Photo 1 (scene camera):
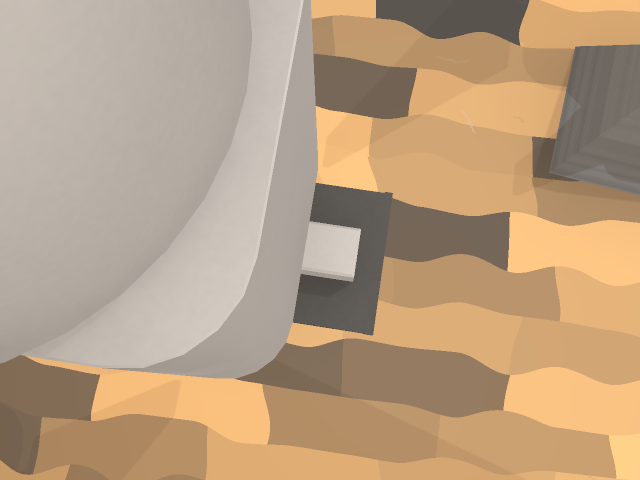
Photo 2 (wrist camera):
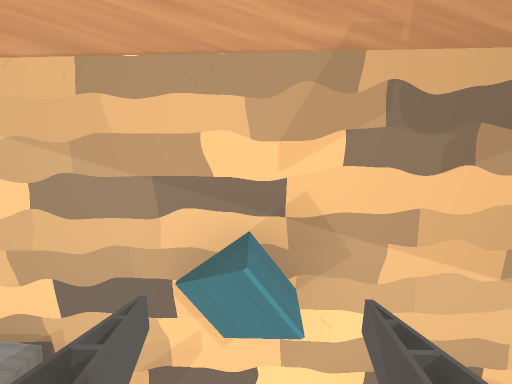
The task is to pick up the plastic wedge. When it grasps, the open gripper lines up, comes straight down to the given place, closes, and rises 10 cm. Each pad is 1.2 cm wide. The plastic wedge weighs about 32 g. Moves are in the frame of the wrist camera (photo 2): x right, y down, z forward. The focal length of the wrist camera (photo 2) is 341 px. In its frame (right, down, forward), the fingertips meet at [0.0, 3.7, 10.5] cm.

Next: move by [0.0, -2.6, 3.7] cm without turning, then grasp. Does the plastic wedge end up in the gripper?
No
